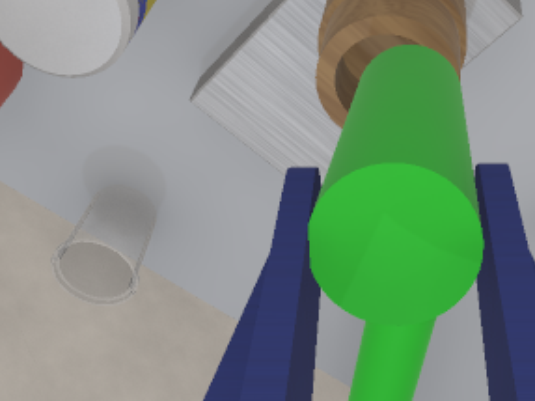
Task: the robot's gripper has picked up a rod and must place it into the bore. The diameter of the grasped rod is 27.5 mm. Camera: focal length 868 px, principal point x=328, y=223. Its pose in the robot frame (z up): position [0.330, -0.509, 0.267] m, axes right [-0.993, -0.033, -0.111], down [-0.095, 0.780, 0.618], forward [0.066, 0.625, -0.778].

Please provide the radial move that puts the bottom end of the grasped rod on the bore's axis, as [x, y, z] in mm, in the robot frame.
[6.2, 0.5, 0.0]
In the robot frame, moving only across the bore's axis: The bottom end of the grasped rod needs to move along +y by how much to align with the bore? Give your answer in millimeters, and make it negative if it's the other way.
0
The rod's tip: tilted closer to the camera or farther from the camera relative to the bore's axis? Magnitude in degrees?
16.8 degrees farther
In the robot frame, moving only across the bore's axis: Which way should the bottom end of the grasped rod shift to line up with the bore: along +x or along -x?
+x
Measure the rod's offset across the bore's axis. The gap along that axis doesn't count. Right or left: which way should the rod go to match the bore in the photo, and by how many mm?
Left, 6 mm
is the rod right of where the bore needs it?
yes
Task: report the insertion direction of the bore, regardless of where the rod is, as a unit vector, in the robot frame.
[0.00, 0.00, -1.00]
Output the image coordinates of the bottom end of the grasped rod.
x=409, y=96
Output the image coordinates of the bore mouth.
x=387, y=83
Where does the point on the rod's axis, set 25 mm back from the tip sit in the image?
x=406, y=120
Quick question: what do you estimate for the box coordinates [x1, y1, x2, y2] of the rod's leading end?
[357, 44, 461, 146]
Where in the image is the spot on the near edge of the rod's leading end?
x=414, y=44
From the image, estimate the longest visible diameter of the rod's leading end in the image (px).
104
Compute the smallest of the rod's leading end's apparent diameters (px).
102
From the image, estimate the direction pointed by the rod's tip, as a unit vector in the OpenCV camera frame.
[0.11, -0.36, 0.92]
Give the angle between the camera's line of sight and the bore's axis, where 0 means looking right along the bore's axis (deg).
29.3
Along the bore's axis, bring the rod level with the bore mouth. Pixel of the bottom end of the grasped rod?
x=410, y=83
